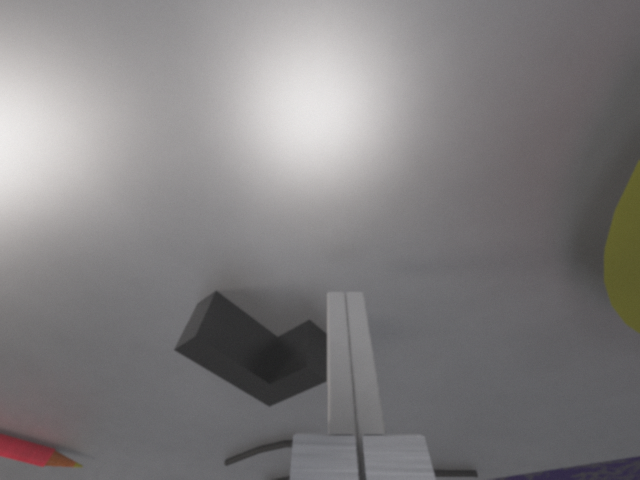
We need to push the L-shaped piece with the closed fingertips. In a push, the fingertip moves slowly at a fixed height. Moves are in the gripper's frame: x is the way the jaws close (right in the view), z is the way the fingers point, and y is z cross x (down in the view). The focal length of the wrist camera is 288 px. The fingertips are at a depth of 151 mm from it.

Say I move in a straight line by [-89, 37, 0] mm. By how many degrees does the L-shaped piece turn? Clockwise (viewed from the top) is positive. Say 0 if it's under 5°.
-31

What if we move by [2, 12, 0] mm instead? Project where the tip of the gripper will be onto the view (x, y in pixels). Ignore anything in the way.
[347, 315]

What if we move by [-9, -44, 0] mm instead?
[326, 227]
